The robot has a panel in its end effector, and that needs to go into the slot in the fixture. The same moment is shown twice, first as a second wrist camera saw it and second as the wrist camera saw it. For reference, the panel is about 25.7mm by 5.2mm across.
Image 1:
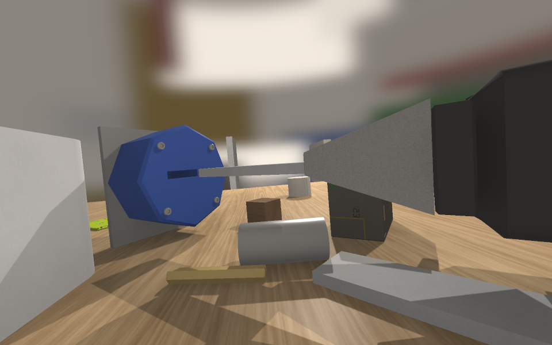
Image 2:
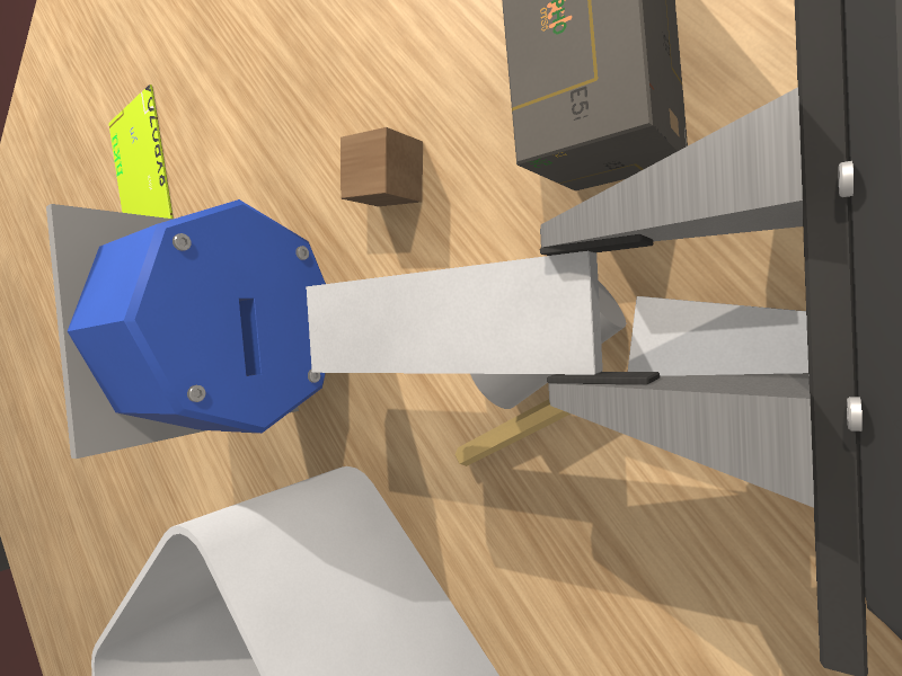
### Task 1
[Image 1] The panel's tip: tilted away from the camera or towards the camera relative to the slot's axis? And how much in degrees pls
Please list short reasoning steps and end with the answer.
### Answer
Tip at x=214, y=171
50 mm back along its center line: x=275, y=168
If it were straight, that would be at x=276, y=166
The difference has a component of 1.8 px towards the camera
At about 0.93 px/mm, that's 1.8 / 0.93 = 1.9 mm
Its back end leans asin(1.9 / 50) = 2° that way, so its tip points away from the camera
=> Away, 2°
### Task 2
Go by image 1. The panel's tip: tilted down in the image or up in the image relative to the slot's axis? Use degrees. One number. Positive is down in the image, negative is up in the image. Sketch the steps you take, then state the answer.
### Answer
Tip at x=214, y=171
50 mm back along its center line: x=275, y=168
If it were straight, that would be at x=276, y=166
The difference has a component of 1.6 px down in the image
At about 1.77 px/mm, that's 1.6 / 1.77 = 0.9 mm
Its back end leans asin(0.9 / 50) = 1° that way, so its tip points up in the image
=> -1
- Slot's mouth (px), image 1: x=183, y=174
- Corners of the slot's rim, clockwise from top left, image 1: x=167, y=171, x=197, y=169, x=197, y=176, x=168, y=179
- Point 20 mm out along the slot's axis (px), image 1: x=201, y=172
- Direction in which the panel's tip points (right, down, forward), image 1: [-0.83, 0.03, 0.56]
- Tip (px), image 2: x=315, y=329
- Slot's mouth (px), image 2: x=250, y=337
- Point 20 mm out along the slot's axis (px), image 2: x=288, y=332
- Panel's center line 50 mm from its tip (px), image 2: x=452, y=321
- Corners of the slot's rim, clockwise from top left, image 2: x=239, y=298, x=254, y=298, x=261, y=374, x=246, y=376
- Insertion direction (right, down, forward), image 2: [-0.82, 0.07, 0.57]
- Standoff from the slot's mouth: 32.8 mm
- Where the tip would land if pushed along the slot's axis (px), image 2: x=250, y=337
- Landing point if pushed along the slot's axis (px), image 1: x=183, y=174
